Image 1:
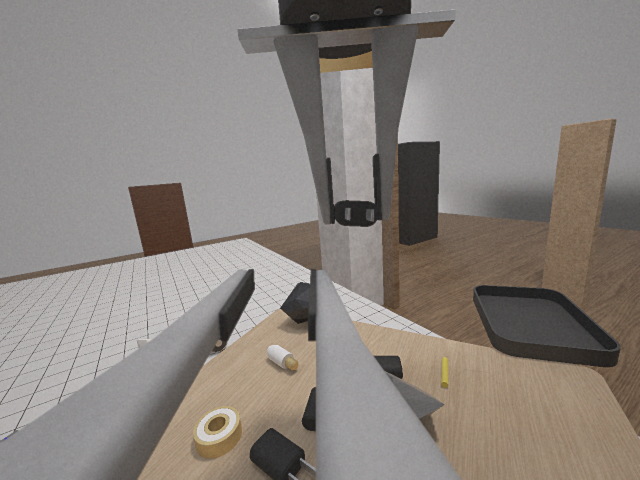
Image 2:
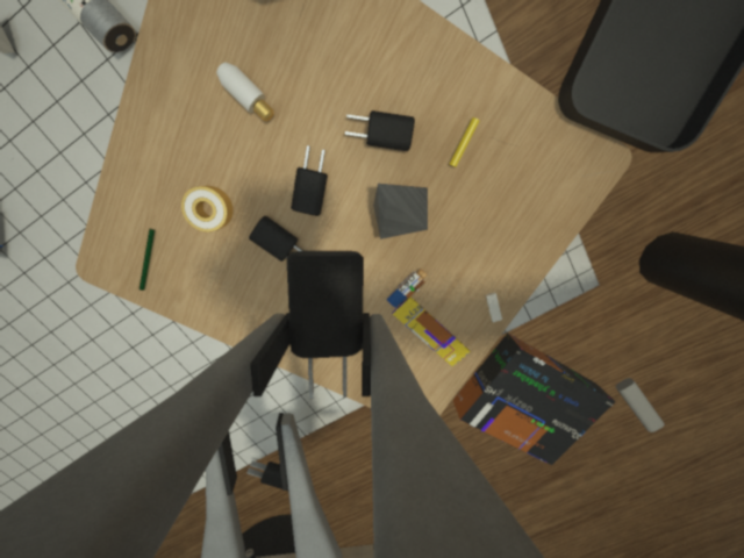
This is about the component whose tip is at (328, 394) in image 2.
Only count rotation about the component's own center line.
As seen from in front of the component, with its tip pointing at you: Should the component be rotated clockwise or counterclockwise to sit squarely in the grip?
counterclockwise
